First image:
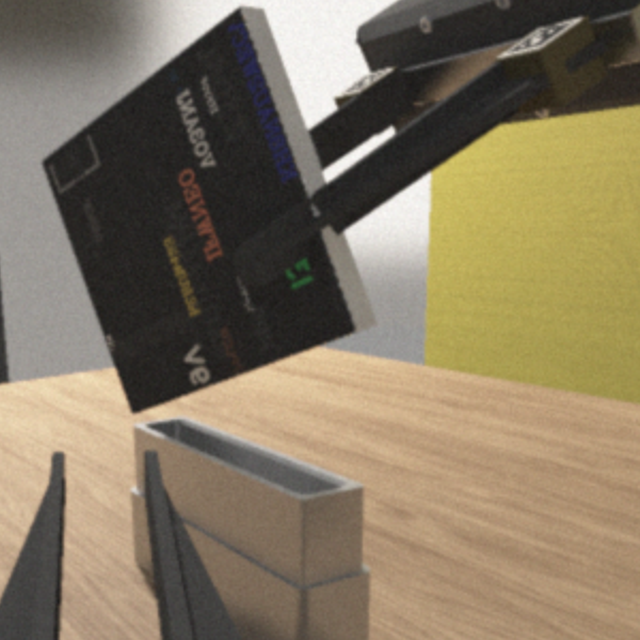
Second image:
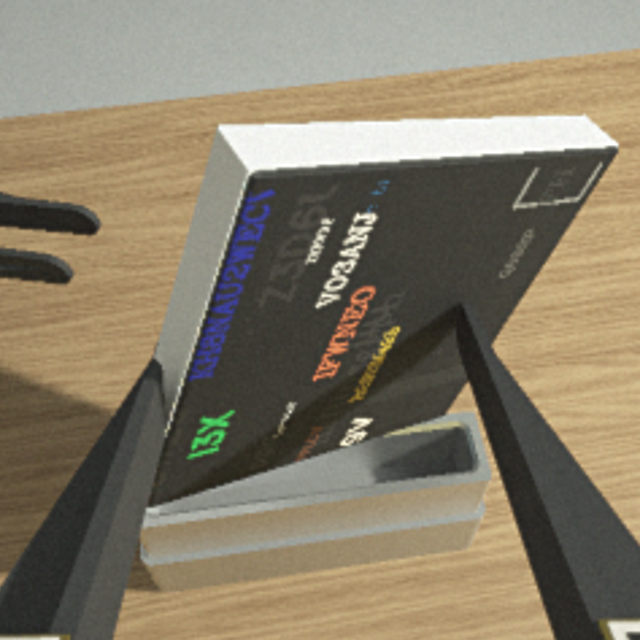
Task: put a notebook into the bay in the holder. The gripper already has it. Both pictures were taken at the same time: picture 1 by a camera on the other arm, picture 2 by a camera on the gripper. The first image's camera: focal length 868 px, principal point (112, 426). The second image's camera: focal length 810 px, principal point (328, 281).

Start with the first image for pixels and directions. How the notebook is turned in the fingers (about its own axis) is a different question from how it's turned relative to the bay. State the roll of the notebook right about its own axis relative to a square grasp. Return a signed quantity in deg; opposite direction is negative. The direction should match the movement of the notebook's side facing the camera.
30
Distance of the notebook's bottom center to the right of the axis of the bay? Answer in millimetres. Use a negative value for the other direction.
3
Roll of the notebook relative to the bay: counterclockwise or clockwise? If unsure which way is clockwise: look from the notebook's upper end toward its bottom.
counterclockwise
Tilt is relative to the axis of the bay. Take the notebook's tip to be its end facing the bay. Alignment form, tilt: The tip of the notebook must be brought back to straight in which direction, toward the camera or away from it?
The tip must be brought back 12° away from the camera.
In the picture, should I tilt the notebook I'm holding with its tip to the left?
Yes
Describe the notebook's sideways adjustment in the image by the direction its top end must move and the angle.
Right, 18°
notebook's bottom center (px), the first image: (241, 375)
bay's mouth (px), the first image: (232, 450)
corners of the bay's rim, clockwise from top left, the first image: (145, 425), (179, 419), (346, 484), (304, 493)
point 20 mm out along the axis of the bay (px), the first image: (230, 387)
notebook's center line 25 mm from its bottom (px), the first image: (213, 297)
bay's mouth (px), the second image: (311, 467)
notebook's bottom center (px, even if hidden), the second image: (302, 438)
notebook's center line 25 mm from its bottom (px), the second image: (334, 372)
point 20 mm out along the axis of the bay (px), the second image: (309, 434)
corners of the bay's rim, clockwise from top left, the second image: (145, 465), (464, 423), (476, 468), (145, 513)
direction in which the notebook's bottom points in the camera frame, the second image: [-0.31, 0.72, 0.62]
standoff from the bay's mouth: 24 mm
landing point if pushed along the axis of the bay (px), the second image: (304, 476)
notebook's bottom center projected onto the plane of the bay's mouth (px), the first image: (242, 450)
